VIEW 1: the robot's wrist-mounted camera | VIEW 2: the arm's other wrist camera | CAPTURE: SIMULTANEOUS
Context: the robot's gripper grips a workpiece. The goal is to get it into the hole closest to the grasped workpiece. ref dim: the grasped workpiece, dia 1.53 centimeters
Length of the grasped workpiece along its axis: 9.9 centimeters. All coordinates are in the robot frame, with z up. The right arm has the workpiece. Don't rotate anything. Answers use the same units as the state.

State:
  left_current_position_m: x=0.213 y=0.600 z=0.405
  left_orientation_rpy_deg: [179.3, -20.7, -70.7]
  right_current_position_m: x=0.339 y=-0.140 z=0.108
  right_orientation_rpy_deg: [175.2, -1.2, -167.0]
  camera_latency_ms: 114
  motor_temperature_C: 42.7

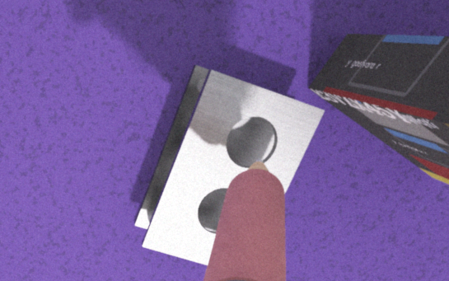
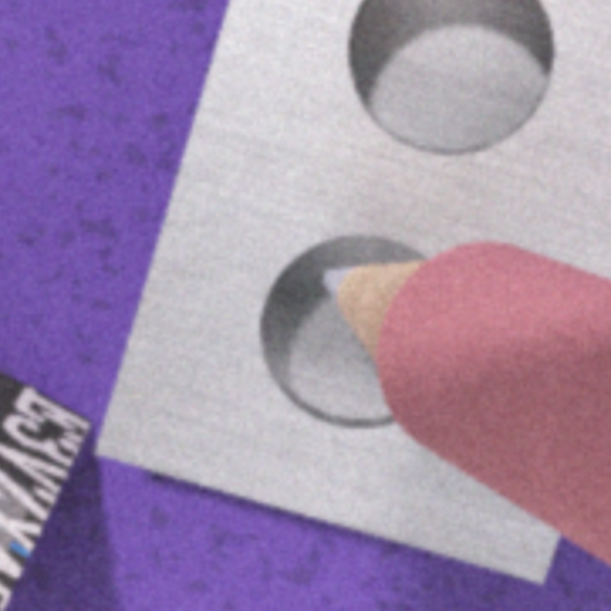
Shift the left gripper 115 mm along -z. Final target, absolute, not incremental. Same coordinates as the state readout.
x=0.213 y=0.600 z=0.290

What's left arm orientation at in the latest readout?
[179.3, -20.7, -70.7]
